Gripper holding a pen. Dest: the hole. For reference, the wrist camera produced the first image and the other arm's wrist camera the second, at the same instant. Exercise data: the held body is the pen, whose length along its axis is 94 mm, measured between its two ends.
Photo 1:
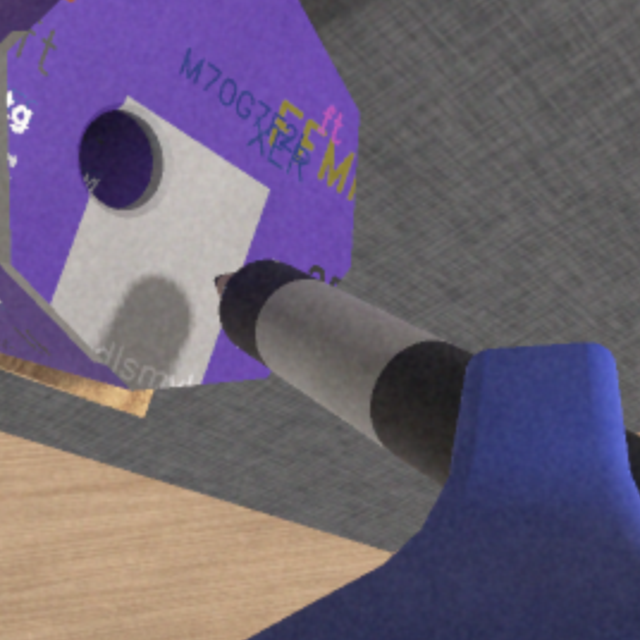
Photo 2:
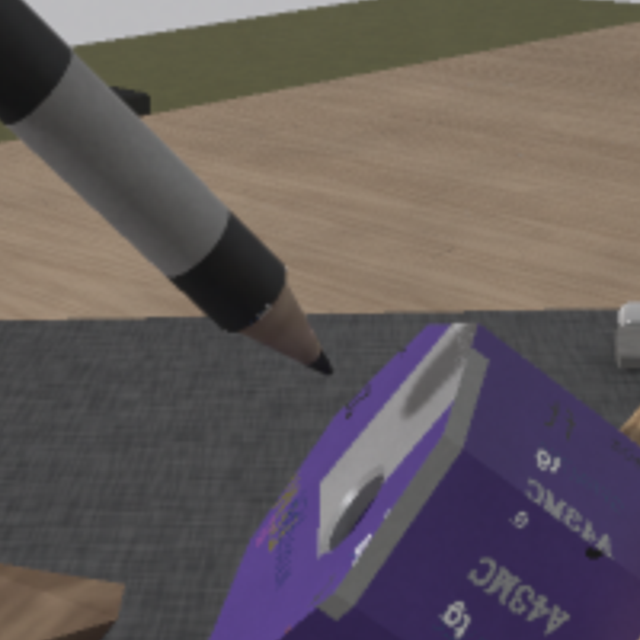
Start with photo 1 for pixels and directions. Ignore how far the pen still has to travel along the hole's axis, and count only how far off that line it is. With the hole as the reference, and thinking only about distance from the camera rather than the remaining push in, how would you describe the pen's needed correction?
Closer to the camera

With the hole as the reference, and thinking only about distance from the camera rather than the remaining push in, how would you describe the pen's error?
Further from the camera than the target

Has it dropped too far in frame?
Yes

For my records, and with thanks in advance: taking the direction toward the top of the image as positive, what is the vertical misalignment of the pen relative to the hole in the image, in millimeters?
-12.2 mm

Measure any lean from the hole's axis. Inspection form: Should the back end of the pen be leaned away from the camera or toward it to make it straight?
The back end should be leaned 20° away from the camera.

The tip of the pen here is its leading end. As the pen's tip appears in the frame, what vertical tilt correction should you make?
Tip tilted down

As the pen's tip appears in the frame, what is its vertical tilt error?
Tip tilted up

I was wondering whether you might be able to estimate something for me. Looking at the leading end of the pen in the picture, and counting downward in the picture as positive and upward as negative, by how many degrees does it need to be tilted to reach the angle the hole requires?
+6°
